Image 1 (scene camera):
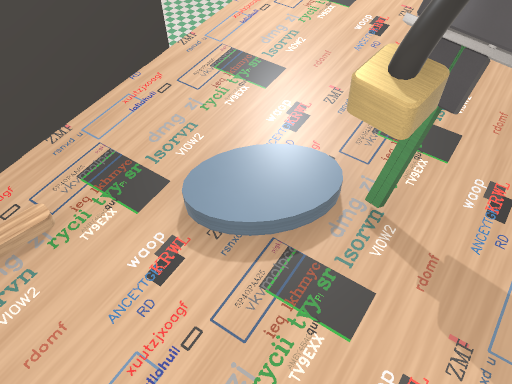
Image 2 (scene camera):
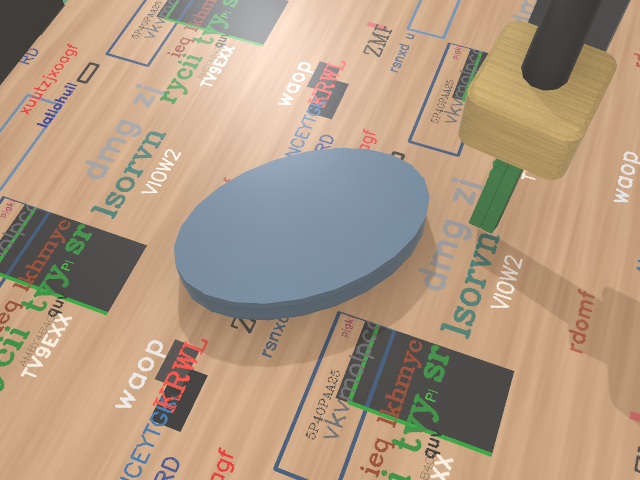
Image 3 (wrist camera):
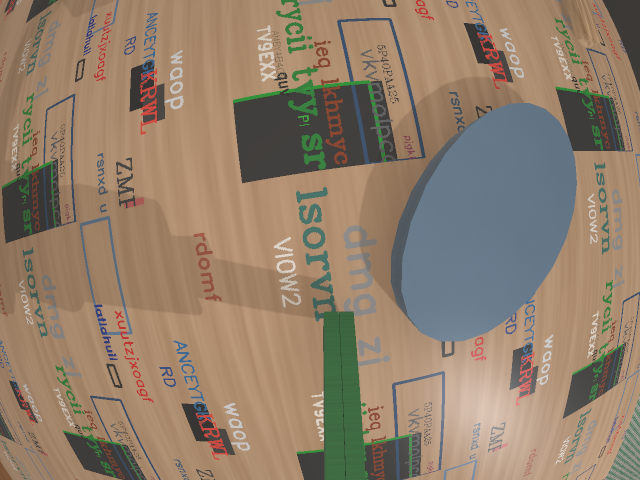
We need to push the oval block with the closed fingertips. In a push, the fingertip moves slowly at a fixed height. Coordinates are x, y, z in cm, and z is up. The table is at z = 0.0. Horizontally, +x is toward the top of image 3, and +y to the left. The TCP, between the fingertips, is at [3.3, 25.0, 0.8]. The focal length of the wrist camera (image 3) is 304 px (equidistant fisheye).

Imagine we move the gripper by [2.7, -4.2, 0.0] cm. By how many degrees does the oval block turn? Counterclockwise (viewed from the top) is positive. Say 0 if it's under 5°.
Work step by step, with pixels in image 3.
The push goes from [337, 320] to [435, 255].
In image 3, it goes mostly right.
The center of mass is at [496, 215].
The push's line passes through the center of mass.
Pushing right, through the center of mass, slides it with almost no turn.
Answer: 0

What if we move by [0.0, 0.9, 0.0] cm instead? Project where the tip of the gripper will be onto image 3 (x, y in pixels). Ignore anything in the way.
[317, 320]
